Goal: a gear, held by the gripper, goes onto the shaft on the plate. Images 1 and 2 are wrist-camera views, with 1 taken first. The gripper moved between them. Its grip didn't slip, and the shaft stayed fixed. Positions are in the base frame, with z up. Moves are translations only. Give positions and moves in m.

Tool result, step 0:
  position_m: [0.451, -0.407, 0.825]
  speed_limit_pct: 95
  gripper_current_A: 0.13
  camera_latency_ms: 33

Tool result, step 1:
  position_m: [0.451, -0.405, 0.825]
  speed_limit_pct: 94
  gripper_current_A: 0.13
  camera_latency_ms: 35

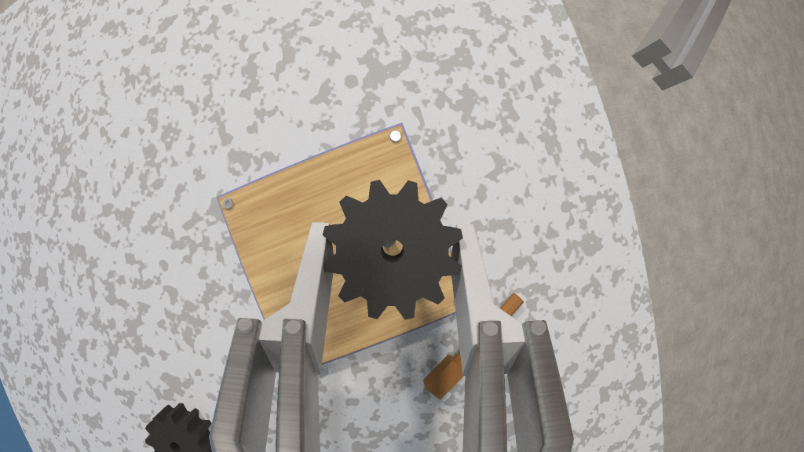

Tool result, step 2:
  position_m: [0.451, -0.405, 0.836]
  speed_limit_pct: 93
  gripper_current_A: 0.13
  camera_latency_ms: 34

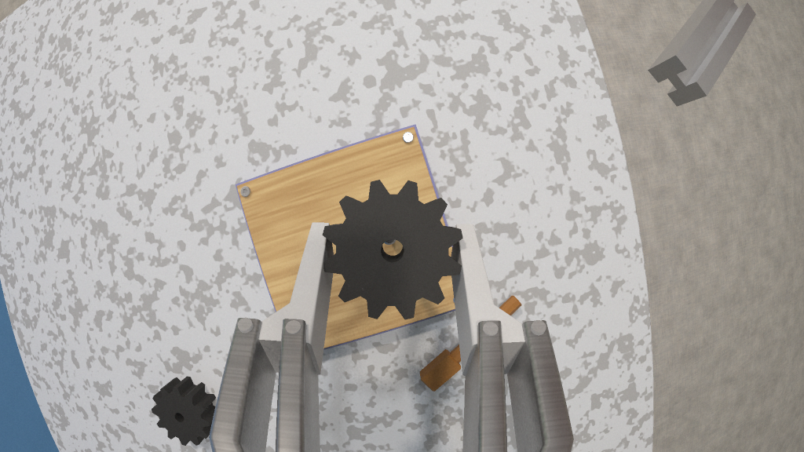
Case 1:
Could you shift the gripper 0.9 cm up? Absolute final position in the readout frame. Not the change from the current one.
[0.451, -0.405, 0.845]
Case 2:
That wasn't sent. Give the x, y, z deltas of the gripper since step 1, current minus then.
[0.000, 0.000, 0.011]
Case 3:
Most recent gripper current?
0.13 A
